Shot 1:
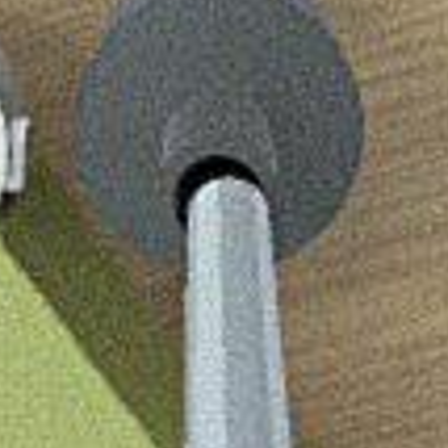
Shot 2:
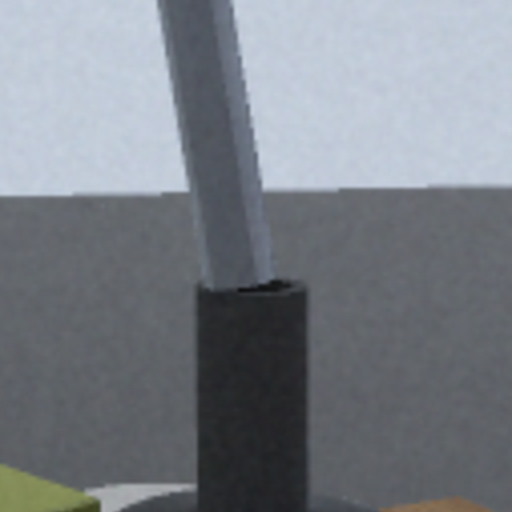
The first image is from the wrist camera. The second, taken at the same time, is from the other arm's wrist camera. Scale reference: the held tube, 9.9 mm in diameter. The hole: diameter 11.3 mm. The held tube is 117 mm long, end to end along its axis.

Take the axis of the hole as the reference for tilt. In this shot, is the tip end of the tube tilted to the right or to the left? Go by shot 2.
It's tilted to the right.
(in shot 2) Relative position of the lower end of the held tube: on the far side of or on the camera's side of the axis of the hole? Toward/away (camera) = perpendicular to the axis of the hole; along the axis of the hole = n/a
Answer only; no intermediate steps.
camera's side
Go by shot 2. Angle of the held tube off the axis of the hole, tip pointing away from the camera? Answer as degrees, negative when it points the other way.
2.6
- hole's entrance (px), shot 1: (218, 200)
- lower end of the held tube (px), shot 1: (228, 215)
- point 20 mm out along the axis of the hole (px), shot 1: (218, 248)
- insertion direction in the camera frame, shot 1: [0.01, -0.42, 0.91]
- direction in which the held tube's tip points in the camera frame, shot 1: [0.00, -0.56, 0.83]
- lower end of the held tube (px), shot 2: (240, 280)
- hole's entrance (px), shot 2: (251, 285)
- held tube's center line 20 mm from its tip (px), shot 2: (217, 137)
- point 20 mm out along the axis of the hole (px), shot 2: (250, 140)
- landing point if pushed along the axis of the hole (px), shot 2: (240, 287)
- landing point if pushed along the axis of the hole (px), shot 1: (228, 213)
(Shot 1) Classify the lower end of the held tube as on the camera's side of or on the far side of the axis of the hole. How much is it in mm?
1.8 mm to the far side
